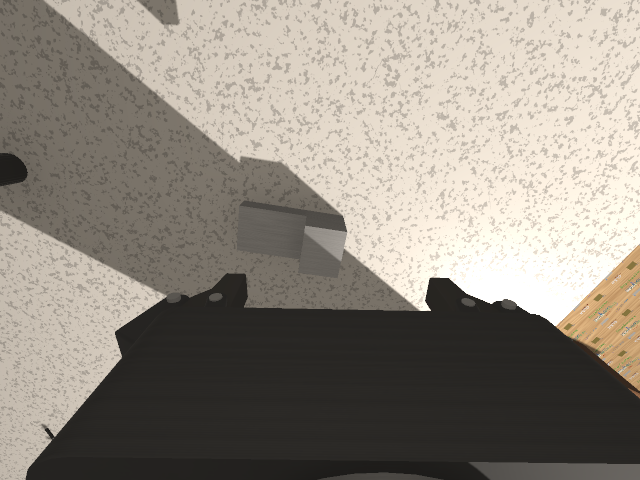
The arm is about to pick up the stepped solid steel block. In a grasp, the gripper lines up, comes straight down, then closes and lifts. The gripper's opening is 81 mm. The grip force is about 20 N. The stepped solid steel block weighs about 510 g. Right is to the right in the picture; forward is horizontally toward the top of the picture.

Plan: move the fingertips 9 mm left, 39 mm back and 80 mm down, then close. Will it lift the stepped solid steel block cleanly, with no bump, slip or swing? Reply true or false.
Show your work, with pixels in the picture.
Open fingertips: (265, 274) and (371, 276)
Their height above the table: 26 mm
Way in: clear.
The fingers overlap it by 11 mm from their tips.
They meet a corner or a slope.
That's too steep for friction to hold.
Answer: false

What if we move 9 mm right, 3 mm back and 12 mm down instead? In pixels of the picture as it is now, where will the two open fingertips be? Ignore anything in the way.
(271, 278) and (435, 282)

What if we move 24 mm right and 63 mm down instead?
(306, 234) and (429, 237)

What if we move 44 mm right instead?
(346, 286) and (525, 289)

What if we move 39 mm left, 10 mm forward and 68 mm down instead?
(210, 218) and (333, 221)

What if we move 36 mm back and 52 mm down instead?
(270, 291) and (391, 293)

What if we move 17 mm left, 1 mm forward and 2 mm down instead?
(209, 281) and (388, 285)
